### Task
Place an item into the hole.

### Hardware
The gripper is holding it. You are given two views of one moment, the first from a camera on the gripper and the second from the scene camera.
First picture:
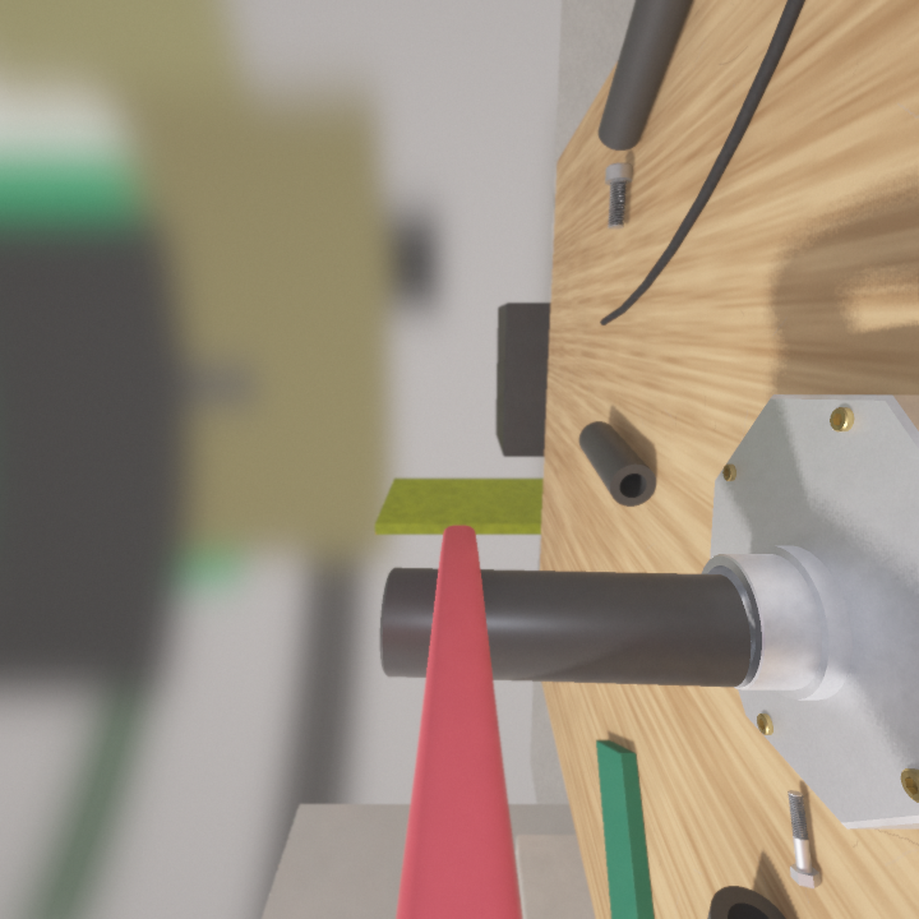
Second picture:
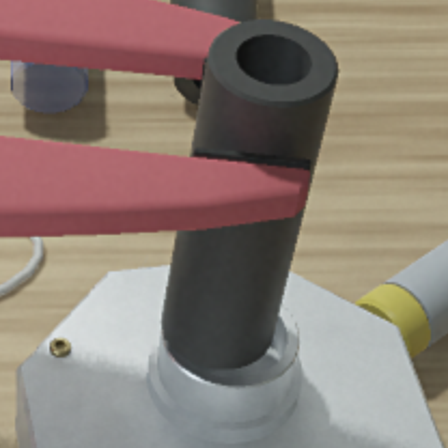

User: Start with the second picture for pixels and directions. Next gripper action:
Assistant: Tilt the item's rear end 3° left, pivoting on its tip. Shift the item 3.0 mm right. Then push it straight in.
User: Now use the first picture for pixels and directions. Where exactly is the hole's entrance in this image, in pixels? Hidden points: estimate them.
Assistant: (725, 619)
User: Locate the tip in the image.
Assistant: (723, 628)
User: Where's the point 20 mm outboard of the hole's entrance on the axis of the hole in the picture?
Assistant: (639, 619)
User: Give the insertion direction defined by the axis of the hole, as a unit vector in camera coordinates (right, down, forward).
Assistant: [1.00, 0.00, 0.00]
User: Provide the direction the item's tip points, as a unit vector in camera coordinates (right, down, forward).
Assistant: [1.00, 0.01, -0.05]
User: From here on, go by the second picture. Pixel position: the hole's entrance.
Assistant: (230, 333)
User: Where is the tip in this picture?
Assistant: (217, 325)
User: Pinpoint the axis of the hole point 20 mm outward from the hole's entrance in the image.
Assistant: (239, 271)
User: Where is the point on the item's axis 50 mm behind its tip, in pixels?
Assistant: (252, 159)
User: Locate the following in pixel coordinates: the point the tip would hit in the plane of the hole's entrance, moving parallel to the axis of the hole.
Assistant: (216, 331)
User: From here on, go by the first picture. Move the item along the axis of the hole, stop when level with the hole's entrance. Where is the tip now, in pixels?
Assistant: (731, 628)
